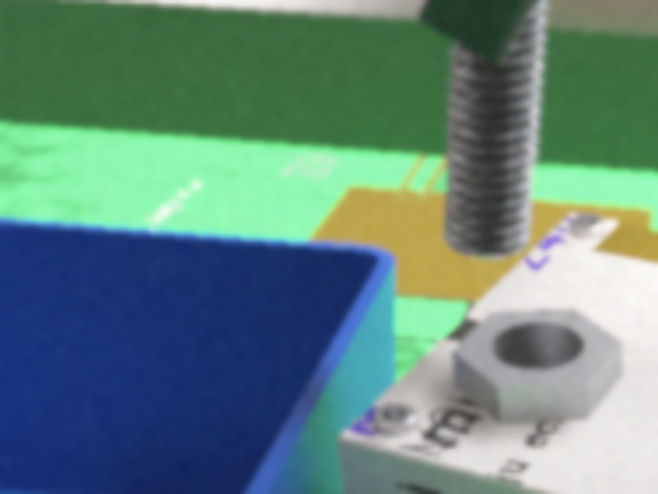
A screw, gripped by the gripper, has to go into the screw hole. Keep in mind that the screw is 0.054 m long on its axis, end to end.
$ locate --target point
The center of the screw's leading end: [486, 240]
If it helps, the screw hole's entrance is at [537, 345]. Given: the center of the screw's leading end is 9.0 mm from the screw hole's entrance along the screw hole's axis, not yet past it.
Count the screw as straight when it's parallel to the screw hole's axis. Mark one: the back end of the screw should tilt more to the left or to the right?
left

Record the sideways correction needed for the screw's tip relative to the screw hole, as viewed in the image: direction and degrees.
Right, 5°

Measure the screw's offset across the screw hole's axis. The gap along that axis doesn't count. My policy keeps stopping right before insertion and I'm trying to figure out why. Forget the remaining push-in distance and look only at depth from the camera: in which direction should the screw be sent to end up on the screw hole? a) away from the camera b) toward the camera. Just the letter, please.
b

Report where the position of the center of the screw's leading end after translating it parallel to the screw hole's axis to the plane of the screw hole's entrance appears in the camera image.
[488, 298]

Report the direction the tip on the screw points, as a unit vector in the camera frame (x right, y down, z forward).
[-0.08, 0.80, 0.59]

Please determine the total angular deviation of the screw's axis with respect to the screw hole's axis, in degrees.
5°
